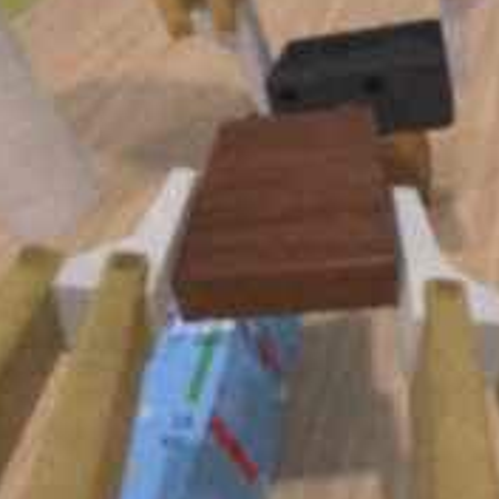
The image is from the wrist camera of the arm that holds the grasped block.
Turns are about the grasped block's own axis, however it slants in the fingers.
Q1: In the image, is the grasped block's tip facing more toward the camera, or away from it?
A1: away
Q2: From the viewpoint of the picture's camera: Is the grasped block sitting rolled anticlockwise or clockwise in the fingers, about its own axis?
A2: anticlockwise
